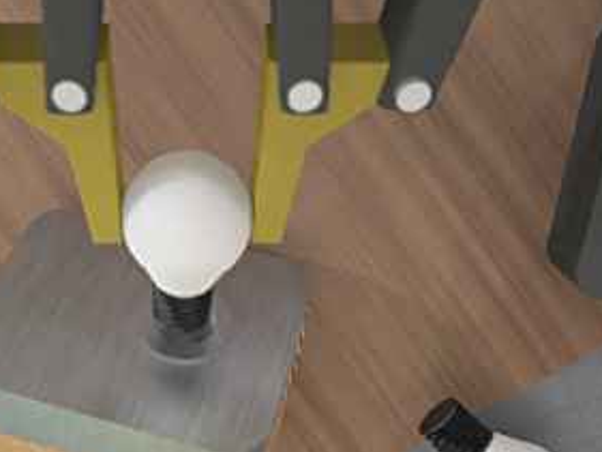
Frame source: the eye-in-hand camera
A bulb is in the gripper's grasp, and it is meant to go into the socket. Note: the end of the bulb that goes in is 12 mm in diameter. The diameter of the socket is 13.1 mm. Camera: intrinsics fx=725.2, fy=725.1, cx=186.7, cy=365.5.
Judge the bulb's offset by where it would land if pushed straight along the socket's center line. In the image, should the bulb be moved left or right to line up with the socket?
Right
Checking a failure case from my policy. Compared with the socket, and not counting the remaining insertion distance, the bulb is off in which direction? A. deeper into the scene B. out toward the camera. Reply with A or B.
B
